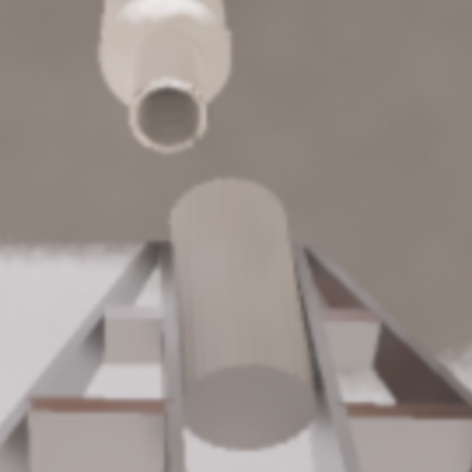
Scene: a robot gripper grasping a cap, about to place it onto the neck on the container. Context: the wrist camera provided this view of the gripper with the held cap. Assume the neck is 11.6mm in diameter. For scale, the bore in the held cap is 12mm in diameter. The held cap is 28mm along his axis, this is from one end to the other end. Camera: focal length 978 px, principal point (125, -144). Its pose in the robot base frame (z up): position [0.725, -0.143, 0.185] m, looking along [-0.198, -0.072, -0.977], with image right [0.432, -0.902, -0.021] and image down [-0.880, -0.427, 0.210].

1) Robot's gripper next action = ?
Tilt the cap's back end 15° closer to the camera, pivoting on its leading end. Shift the cap 7.0 mm left and 13.8 mm closer to the camera. Then push it straight on.

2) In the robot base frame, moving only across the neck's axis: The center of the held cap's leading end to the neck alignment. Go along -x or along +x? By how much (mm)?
+x, 8.1 mm

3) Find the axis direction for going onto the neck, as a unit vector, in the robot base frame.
[0.00, 0.00, -1.00]

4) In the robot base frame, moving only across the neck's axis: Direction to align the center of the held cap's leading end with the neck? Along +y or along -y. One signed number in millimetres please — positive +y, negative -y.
+13.2

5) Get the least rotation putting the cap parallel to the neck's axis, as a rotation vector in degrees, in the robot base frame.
[-7, 13, 0]

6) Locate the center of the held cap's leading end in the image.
(227, 220)

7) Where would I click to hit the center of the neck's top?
(168, 116)

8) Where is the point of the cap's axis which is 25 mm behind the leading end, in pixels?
(245, 385)

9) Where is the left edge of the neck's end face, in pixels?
(128, 119)

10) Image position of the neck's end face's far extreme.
(172, 152)

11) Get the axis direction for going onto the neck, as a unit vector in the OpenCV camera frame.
[0.02, -0.21, 0.98]

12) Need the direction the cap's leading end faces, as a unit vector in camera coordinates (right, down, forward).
[0.01, -0.46, 0.89]

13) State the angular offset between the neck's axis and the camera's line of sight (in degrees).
27°

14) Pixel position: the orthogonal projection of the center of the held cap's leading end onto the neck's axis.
(169, 135)

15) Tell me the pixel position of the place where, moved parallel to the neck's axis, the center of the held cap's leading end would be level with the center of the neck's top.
(224, 198)
